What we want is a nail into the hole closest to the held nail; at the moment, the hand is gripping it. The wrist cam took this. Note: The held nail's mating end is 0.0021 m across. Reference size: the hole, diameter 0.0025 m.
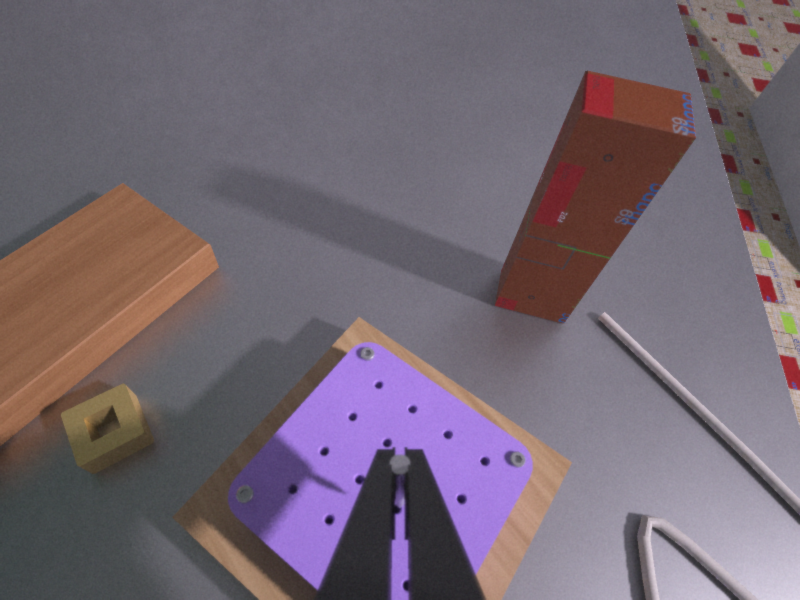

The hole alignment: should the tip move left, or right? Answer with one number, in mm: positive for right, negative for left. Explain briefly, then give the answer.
Tip at (400, 507), hole at (396, 508)
Gap along the axis ≈ 10.5 mm
Pushed straight in, it lands at (397, 514)
Its miss has a component of 0.7 px right
Scale that way ≈ 3.58 px/mm
Offset = 0.7 / 3.58 = 0.2 mm
Answer: -0.2
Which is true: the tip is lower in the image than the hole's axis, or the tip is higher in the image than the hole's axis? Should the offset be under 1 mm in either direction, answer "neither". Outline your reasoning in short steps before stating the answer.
Tip at (400, 507), hole at (396, 508)
Gap along the axis ≈ 10.5 mm
Pushed straight in, it lands at (397, 514)
Its miss has a component of 5.5 px toward the bottom of the picture
Scale that way ≈ 3.85 px/mm
Offset = 5.5 / 3.85 = 1.4 mm
Answer: lower
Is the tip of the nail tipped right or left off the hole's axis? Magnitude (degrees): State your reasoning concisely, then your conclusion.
Tip at (400, 507)
20 mm back along its center line: (400, 475)
If it were straight, that would be at (406, 490)
The difference has a component of 6.7 px left
At about 4.38 px/mm, that's 6.7 / 4.38 = 1.5 mm
Its rear end leans asin(1.5 / 20) = 4° that way, so its tip points right
Answer: right, 4 deg
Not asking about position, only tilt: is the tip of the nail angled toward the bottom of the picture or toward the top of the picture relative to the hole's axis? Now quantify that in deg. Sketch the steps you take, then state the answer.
Tip at (400, 507)
20 mm back along its center line: (400, 475)
If it were straight, that would be at (406, 490)
The difference has a component of 14.6 px toward the top of the picture
At about 4.58 px/mm, that's 14.6 / 4.58 = 3.2 mm
Its rear end leans asin(3.2 / 20) = 9° that way, so its tip points toward the bottom of the picture
Answer: down, 9 deg
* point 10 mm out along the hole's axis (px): (399, 501)
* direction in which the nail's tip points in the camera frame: [0.00, 0.67, 0.74]
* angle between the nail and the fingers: 64 deg
